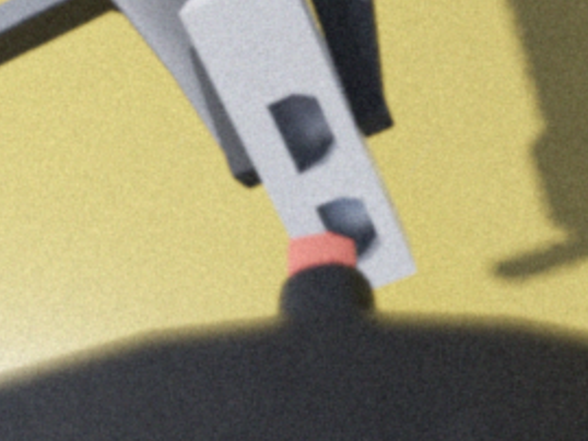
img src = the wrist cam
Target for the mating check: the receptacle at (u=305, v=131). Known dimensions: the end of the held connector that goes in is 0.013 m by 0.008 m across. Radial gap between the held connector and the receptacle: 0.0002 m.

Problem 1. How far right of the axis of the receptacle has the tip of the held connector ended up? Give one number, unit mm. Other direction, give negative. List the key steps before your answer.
Tip at (328, 276), receptacle at (305, 131)
Gap along the axis ≈ 43.2 mm
Pushed straight in, it lands at (325, 166)
Its miss has a component of 19.8 px right
Scale that way ≈ 5.87 px/mm
Offset = 19.8 / 5.87 = 3.4 mm
=> 3.4
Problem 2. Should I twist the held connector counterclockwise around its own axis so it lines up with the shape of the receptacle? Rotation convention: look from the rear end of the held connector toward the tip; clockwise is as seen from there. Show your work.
Across its tip, its midline runs from (299, 281) to (358, 270)
Matched to the receptacle, that would run from (301, 287) to (357, 264)
So it's rolled about 12° clockwise
=> yes
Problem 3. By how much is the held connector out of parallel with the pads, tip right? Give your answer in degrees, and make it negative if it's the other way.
-1
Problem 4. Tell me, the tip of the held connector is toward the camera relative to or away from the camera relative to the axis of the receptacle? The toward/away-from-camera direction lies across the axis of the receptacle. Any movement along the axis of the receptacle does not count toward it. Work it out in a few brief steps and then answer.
Tip at (328, 276), receptacle at (305, 131)
Gap along the axis ≈ 43.2 mm
Pushed straight in, it lands at (325, 166)
Its miss has a component of 35.5 px away from the camera
Scale that way ≈ 5.7 px/mm
Offset = 35.5 / 5.7 = 6.2 mm
=> away
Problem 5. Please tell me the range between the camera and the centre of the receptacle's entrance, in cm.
15.8 cm
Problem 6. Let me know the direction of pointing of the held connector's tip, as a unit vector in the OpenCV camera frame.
[-0.01, -0.55, 0.84]
